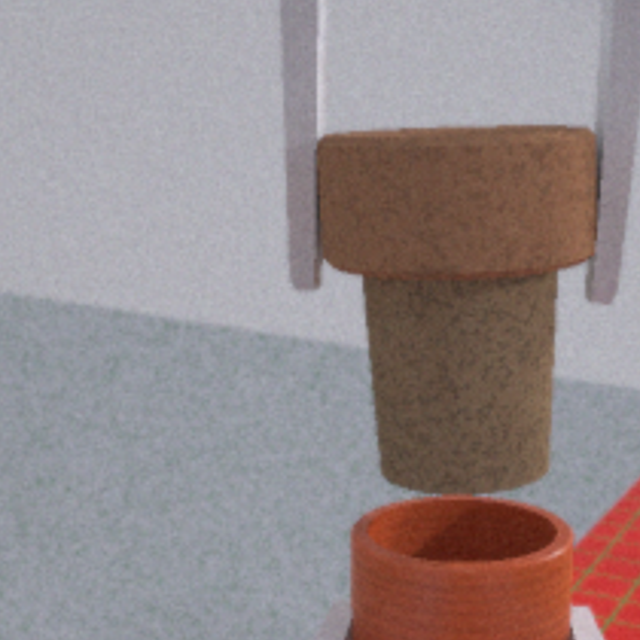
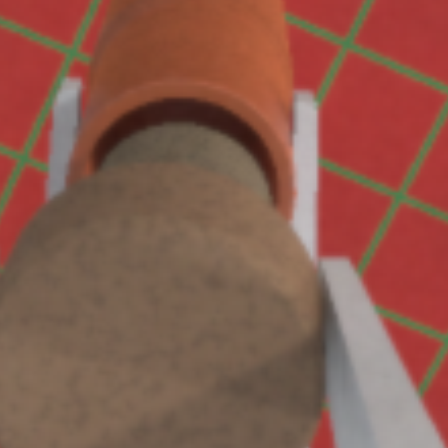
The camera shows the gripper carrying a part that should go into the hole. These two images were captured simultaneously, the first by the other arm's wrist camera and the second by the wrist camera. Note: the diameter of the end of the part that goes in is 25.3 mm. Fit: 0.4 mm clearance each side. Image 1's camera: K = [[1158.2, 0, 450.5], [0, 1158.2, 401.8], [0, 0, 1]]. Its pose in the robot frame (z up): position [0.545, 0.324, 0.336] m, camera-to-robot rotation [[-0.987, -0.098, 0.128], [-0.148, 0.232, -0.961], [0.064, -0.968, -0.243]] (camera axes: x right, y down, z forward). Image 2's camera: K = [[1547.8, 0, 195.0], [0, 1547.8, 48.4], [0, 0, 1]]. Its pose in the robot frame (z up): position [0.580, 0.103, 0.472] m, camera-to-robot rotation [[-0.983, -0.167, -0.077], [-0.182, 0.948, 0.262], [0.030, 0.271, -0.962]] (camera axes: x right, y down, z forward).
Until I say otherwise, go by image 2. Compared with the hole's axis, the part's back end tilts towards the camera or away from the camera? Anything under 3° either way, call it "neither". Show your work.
Tip at (180, 209)
30 mm back along its center line: (160, 316)
If it were straight, that would be at (171, 307)
The difference has a component of 10.4 px away from the camera
At about 8.54 px/mm, that's 10.4 / 8.54 = 1.2 mm
Its back end leans asin(1.2 / 30) = 2° that way, so its tip points towards the camera
So: neither
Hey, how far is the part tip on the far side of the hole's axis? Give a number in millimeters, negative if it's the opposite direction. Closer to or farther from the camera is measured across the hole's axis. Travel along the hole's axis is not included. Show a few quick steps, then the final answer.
Image 2: tip at (180, 209), hole at (180, 191)
Image 1: tip at (464, 466), hole at (462, 528)
Let g be the gap along the axis, d the offset away from image 2's camera, and s the offset to the right in image 2
s ≈ 0.2 mm
In image 2 it looks 2.2 mm out along the axis: 0.34 g + 0.94 d = 2.2
In image 1 it looks 8.4 mm out along the axis: 0.94 g - 0.33 d - 0.01 s = 8.4
Solving: g = 8.7 mm, d = -0.8 mm
So: -0.8
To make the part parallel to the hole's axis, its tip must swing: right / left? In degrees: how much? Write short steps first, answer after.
Tip at (180, 209)
30 mm back along its center line: (160, 316)
If it were straight, that would be at (171, 307)
The difference has a component of 10.7 px left
At about 9.24 px/mm, that's 10.7 / 9.24 = 1.2 mm
Its back end leans asin(1.2 / 30) = 2° that way, so its tip points right
So: 2° left
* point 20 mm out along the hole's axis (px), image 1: (464, 386)
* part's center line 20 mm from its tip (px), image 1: (461, 323)
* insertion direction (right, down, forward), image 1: [-0.01, 0.97, 0.23]
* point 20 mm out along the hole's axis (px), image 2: (175, 248)
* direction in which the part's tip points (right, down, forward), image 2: [0.06, -0.29, 0.96]
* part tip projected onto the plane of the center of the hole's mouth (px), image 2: (182, 186)
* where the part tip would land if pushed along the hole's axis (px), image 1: (463, 526)
